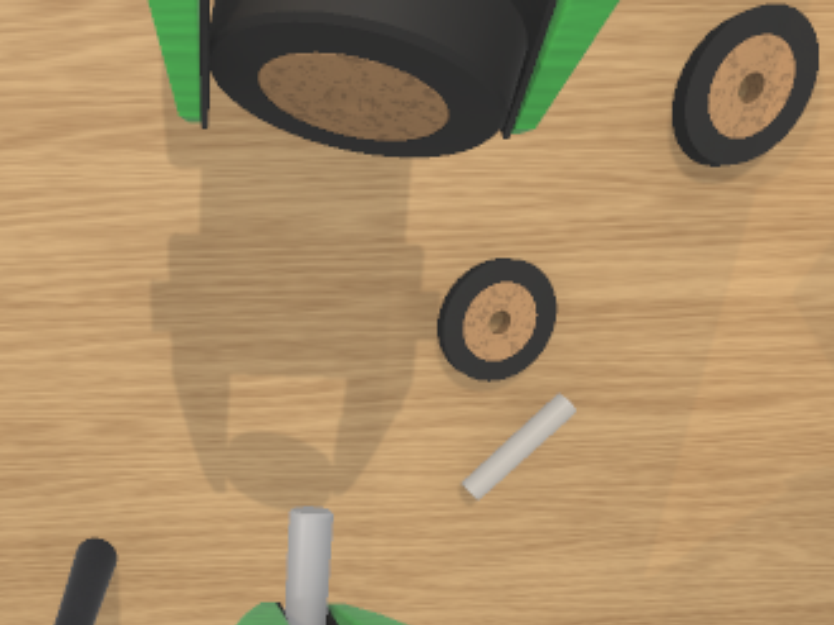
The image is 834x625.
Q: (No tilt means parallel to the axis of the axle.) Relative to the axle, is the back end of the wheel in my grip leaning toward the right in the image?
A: Yes
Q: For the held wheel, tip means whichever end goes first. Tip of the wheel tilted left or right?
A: Left
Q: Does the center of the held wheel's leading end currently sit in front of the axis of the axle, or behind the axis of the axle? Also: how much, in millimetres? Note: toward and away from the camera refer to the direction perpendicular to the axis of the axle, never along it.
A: Can't tell exactly from this view: somewhere between 4 mm in front and 7 mm behind. I'd look again from closer, or from another side.
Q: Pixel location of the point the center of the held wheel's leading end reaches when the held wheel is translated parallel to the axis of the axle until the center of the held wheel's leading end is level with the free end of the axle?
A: (325, 509)
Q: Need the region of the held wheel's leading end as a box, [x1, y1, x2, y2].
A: [205, 19, 505, 159]
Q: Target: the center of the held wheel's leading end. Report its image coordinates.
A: (352, 102)
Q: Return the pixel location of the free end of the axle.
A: (311, 510)
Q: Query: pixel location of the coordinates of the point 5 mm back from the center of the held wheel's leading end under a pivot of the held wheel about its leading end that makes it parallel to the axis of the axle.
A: (354, 62)
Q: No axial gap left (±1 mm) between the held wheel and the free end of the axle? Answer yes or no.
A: No
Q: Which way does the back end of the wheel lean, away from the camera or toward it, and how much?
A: Away from the camera, 2 degrees.
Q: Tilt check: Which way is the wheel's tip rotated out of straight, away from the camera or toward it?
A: The tip is rotated 2° toward the camera.
